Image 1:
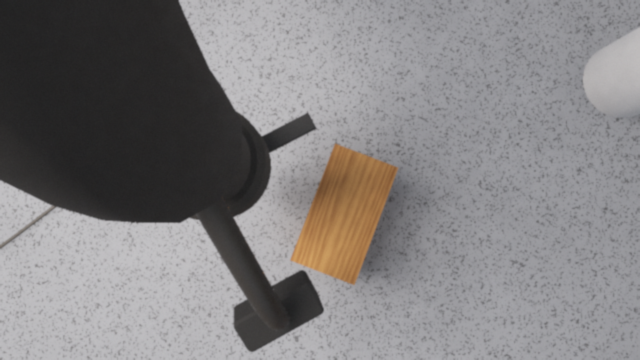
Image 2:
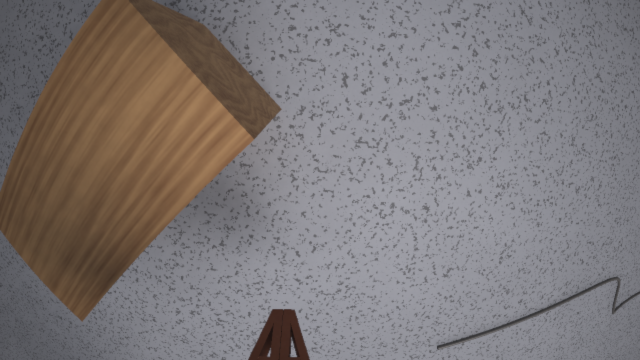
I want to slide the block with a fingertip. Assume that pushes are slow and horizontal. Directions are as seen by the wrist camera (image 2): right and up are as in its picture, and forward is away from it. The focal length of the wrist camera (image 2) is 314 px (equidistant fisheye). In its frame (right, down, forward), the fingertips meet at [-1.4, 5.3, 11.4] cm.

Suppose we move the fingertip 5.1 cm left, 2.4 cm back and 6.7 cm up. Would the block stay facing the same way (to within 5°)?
No.
